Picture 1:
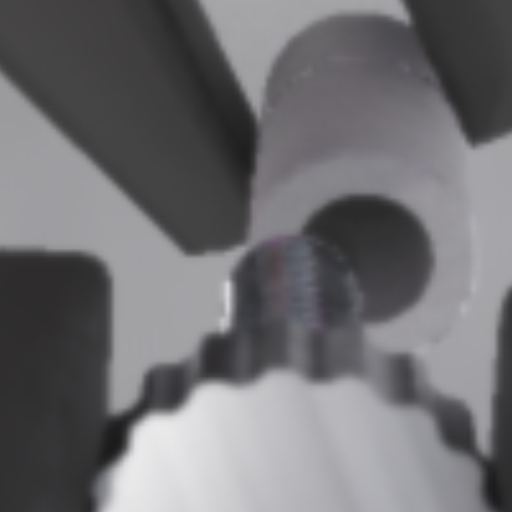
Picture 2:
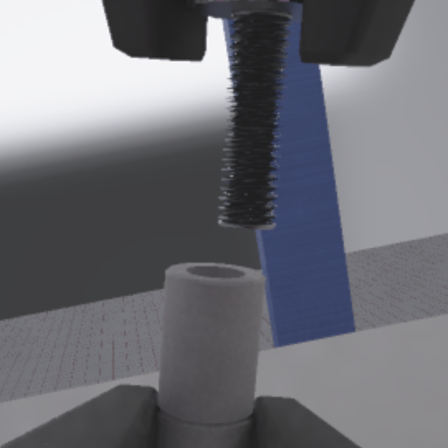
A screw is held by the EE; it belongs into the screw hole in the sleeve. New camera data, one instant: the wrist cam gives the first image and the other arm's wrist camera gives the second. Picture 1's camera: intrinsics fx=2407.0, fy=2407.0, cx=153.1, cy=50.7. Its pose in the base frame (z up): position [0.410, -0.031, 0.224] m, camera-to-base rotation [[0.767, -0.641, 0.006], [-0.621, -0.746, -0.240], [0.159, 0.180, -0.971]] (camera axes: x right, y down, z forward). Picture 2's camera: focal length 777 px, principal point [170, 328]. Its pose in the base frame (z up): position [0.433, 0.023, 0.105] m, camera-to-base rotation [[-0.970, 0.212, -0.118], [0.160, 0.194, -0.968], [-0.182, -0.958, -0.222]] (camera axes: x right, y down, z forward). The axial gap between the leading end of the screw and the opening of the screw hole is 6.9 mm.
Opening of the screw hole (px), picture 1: [363, 260]
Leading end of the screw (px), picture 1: [292, 296]
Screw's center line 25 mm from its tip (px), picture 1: [292, 490]
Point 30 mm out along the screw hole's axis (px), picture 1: [370, 475]
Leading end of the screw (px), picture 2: [246, 226]
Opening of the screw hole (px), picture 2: [215, 271]
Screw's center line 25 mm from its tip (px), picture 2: [260, 29]
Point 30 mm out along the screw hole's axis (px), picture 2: [233, 45]
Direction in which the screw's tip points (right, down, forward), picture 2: [-0.05, 0.97, 0.25]
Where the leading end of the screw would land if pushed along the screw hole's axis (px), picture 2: [242, 276]
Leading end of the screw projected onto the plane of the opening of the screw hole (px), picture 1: [294, 255]
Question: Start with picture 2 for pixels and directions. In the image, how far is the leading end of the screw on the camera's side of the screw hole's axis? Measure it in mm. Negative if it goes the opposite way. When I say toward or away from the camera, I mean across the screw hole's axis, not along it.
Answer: 1.9
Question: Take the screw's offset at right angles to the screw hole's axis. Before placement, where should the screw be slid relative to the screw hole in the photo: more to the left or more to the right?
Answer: It should be slid more to the left.
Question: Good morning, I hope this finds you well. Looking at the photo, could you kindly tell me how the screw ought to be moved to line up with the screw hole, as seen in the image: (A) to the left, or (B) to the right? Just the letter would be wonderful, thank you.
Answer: A
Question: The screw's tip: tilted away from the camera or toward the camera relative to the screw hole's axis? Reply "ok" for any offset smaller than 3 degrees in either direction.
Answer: ok
